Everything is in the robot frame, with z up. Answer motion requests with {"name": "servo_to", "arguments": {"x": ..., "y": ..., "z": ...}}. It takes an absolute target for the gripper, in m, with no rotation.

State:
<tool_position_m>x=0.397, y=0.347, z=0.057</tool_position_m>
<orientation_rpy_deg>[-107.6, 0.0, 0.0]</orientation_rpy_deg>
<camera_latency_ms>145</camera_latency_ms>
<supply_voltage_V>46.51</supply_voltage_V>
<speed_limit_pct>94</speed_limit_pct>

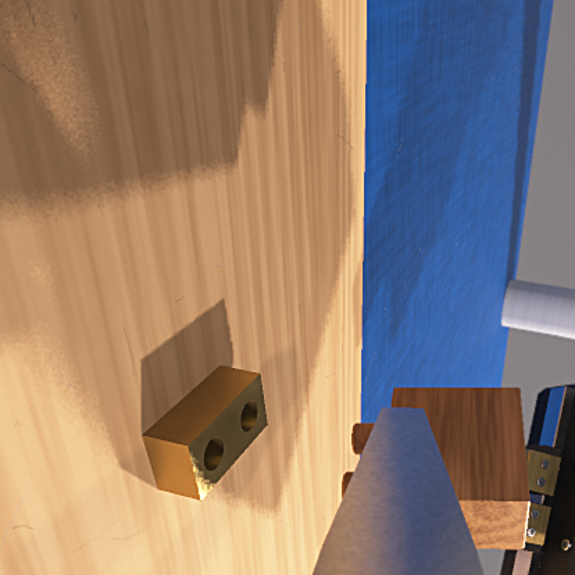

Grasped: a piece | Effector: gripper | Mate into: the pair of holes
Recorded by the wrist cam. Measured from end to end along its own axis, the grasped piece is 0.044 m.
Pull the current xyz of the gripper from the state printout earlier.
x=0.397, y=0.347, z=0.057

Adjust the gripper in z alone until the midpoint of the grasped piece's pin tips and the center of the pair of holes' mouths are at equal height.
{"name": "servo_to", "arguments": {"x": 0.397, "y": 0.347, "z": 0.025}}

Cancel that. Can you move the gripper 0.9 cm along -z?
{"name": "servo_to", "arguments": {"x": 0.397, "y": 0.347, "z": 0.048}}
